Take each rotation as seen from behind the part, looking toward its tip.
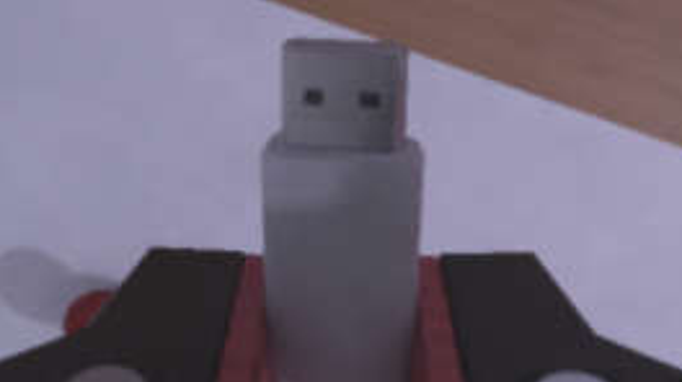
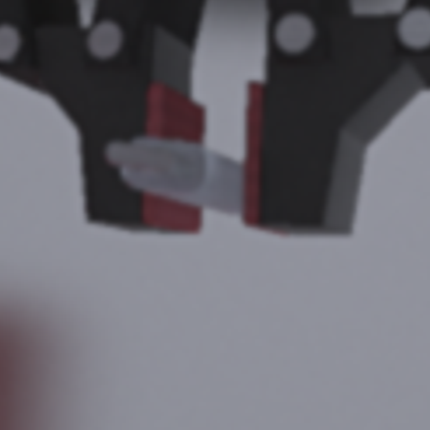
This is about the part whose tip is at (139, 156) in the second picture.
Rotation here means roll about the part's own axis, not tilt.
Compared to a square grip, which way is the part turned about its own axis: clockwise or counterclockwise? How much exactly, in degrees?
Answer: Counterclockwise, 7 deg
